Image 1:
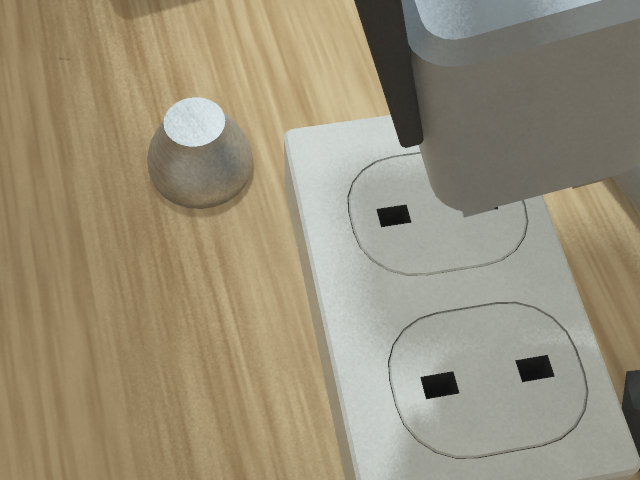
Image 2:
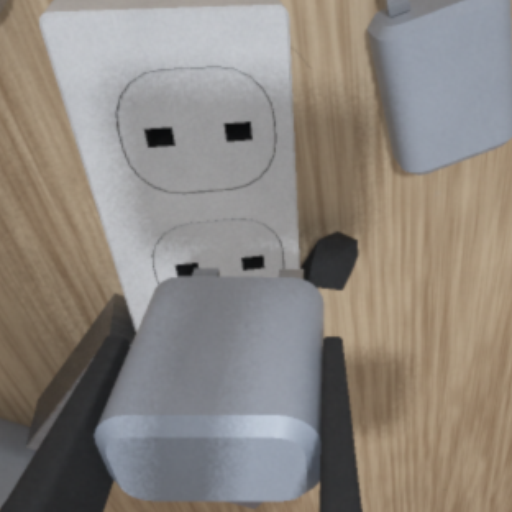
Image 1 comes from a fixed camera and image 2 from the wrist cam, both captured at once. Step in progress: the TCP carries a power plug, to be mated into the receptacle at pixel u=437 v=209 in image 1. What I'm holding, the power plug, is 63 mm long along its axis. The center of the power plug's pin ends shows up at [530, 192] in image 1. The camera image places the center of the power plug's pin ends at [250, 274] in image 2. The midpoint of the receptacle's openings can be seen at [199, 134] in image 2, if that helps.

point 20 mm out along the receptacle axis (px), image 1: [448, 162]
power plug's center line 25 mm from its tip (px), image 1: [530, 119]
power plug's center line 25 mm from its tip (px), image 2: [237, 335]
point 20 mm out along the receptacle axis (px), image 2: [202, 163]
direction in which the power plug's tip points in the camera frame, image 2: [0.00, -0.67, 0.74]
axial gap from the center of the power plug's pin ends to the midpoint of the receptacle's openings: 39 mm
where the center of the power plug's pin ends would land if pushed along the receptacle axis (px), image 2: [237, 204]
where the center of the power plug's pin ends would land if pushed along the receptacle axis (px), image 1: [494, 283]
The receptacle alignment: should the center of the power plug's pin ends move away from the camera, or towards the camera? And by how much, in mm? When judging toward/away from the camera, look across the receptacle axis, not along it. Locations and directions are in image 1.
15 mm away
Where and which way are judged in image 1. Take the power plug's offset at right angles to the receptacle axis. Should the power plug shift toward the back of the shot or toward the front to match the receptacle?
Toward the back
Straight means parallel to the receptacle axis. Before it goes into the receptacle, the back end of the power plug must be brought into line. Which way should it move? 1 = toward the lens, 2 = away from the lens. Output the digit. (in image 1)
2
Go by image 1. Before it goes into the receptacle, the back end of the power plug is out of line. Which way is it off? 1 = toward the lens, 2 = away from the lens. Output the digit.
1
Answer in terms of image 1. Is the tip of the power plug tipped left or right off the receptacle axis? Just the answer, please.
right
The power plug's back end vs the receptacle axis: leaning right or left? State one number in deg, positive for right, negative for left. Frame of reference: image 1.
-11
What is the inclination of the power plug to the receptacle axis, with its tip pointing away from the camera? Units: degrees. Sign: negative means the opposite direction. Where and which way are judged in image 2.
1
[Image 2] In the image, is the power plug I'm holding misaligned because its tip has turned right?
Yes
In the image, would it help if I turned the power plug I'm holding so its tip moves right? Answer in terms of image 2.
No
